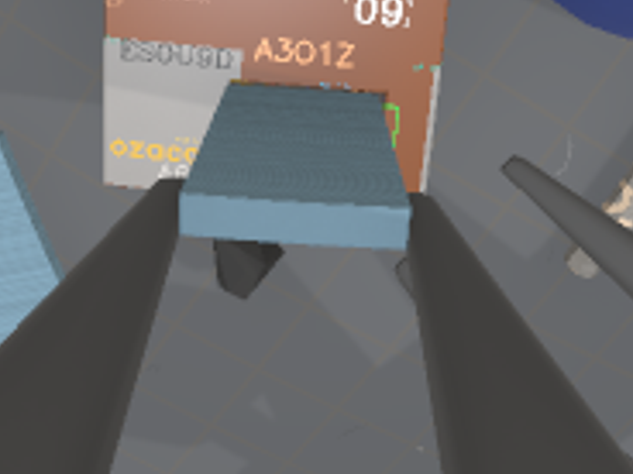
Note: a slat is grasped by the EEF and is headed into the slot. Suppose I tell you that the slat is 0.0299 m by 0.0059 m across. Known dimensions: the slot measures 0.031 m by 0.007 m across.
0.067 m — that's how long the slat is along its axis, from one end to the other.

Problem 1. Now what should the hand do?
Swing the slat's tail end 8 deg away from the camera, pivoting on its tip. Move the slat 1.0 mm right and 0.6 mm away from the camera. Then slide it straight in.
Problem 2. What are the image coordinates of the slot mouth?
[306, 104]
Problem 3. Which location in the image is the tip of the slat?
[301, 103]
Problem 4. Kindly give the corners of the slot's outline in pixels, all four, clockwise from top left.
[230, 80], [385, 93], [382, 126], [228, 113]
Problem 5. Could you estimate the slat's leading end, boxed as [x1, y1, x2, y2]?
[225, 83, 378, 122]
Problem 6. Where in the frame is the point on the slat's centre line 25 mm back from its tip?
[299, 137]
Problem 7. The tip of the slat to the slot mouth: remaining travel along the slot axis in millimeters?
1.6 mm
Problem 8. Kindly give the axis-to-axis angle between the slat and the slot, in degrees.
8
